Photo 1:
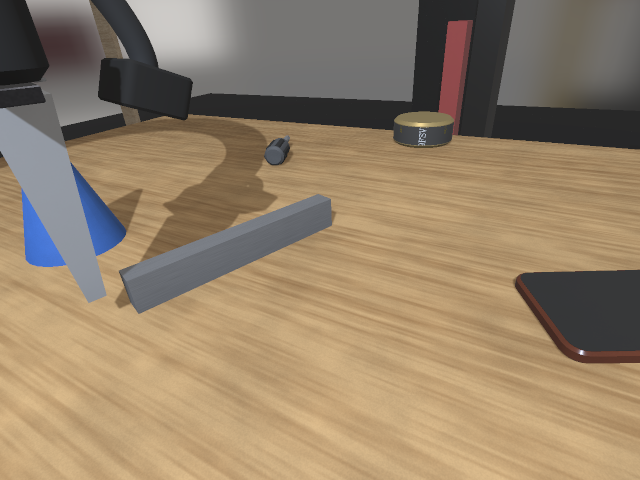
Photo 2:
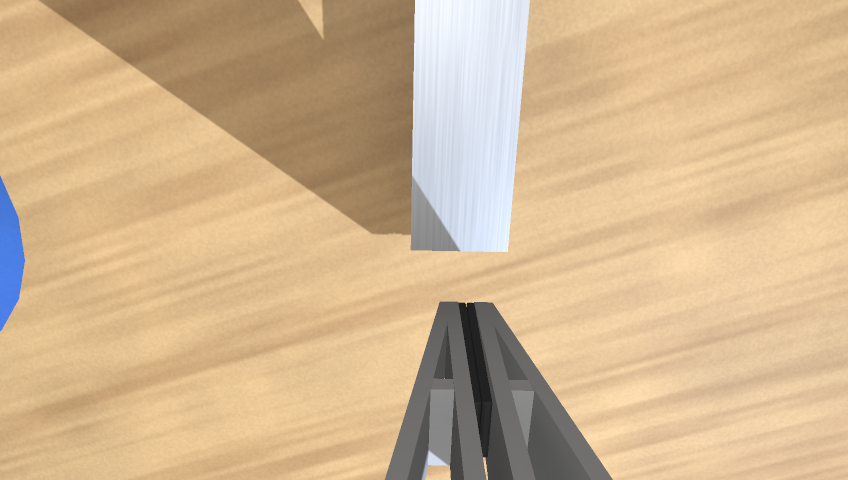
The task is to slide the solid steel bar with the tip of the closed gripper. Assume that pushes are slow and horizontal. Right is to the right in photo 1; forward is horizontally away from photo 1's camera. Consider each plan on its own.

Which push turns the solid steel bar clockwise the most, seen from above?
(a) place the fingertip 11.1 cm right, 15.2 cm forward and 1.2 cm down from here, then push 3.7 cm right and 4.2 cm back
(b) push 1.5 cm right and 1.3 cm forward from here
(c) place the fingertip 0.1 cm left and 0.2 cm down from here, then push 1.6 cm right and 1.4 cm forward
(a)

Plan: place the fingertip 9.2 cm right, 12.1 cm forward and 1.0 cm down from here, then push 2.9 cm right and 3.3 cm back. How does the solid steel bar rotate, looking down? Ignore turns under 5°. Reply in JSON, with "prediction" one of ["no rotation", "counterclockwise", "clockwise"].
{"prediction": "clockwise"}

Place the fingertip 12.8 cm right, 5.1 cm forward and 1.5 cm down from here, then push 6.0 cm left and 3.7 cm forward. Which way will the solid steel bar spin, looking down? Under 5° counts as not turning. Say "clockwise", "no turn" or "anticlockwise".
anticlockwise
